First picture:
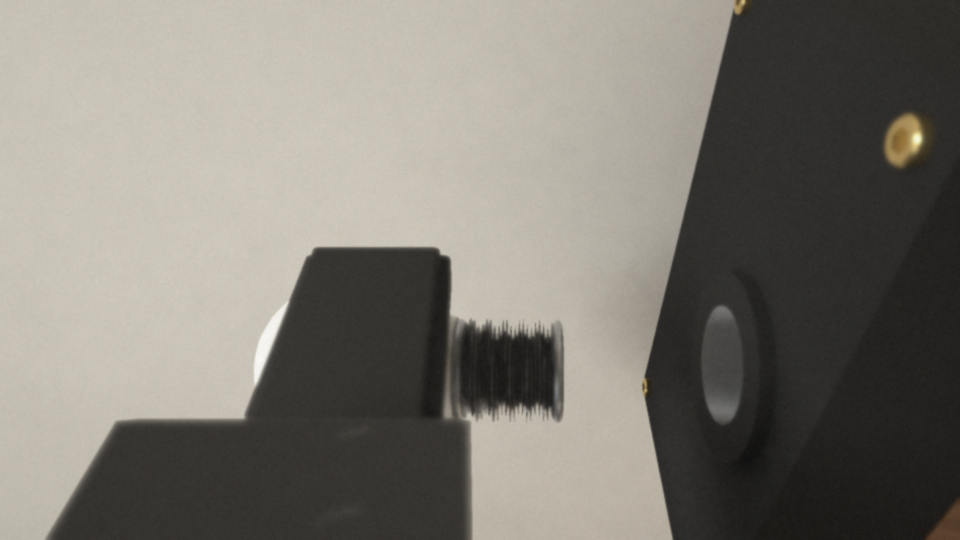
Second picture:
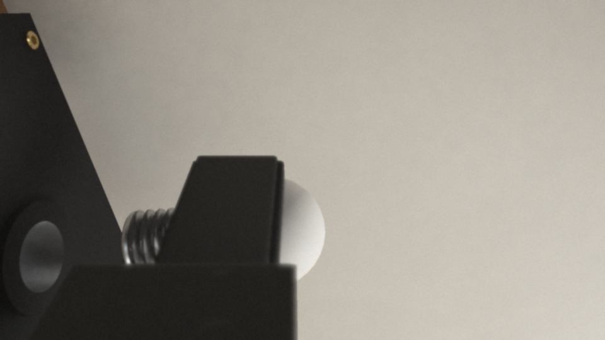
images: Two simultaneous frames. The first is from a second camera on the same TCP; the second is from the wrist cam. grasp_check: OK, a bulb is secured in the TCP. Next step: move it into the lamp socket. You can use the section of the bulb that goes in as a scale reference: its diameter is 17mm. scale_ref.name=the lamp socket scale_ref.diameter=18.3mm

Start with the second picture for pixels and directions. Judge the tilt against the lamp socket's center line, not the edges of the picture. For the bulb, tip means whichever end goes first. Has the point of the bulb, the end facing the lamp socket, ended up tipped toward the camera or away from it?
Away from it

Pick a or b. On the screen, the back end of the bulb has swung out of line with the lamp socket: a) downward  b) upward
b

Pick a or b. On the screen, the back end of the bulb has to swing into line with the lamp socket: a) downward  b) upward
a

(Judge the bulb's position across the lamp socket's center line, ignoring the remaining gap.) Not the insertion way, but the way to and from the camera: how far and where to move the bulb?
2.4 mm farther from the camera

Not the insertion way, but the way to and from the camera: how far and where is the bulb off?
2.4 mm too close to the camera

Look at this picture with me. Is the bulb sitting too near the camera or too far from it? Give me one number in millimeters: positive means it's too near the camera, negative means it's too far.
+2.4 mm

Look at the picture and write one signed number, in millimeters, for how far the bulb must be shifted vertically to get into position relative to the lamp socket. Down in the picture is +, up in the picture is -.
+2.4 mm

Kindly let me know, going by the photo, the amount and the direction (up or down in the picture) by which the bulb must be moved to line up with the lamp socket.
Down, 2.4 mm

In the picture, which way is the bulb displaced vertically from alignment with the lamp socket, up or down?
Up
